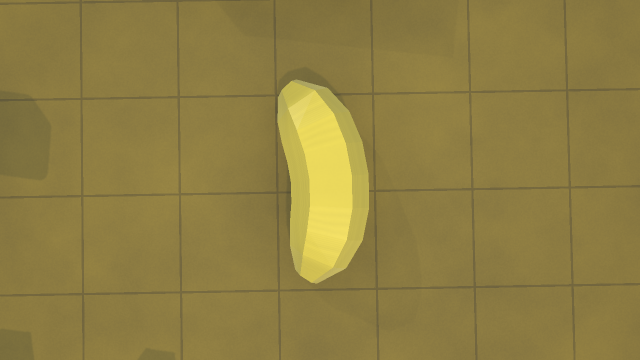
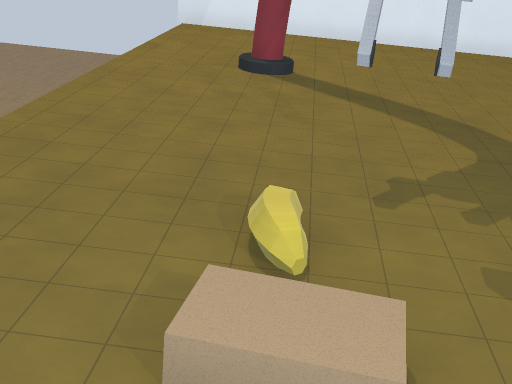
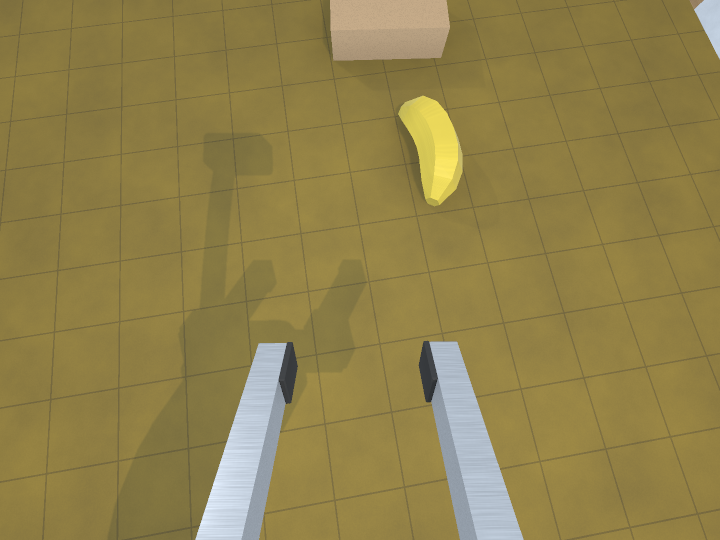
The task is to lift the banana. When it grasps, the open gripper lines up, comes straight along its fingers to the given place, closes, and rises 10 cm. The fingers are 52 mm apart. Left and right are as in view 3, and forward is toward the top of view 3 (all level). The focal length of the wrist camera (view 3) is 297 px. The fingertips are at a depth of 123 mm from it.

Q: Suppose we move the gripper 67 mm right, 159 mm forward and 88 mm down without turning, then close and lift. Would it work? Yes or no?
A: Yes

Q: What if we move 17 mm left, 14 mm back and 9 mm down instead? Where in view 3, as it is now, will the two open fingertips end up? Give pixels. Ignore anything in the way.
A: (259, 386) and (379, 385)

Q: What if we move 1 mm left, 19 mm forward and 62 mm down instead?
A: (315, 316) and (397, 315)

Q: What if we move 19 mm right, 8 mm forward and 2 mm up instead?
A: (342, 334) and (467, 333)

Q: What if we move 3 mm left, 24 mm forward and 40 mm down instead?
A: (306, 305) and (399, 304)

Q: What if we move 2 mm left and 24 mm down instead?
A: (300, 351) and (405, 350)

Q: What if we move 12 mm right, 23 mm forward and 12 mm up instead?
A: (321, 295) and (453, 295)

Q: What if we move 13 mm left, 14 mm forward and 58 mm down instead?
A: (295, 323) and (379, 323)

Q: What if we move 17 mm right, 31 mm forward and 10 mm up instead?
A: (337, 276) and (465, 276)
